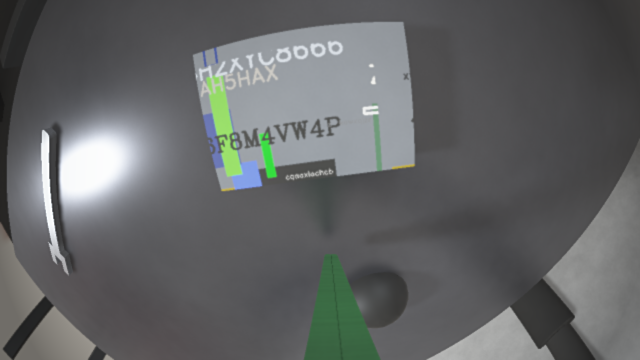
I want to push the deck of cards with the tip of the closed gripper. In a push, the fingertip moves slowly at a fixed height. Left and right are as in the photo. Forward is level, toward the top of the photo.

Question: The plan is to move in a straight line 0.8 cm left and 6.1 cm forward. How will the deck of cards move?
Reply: It slides along with almost no turn.

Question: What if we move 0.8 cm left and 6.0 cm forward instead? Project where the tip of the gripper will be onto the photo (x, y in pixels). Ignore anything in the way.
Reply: (312, 143)
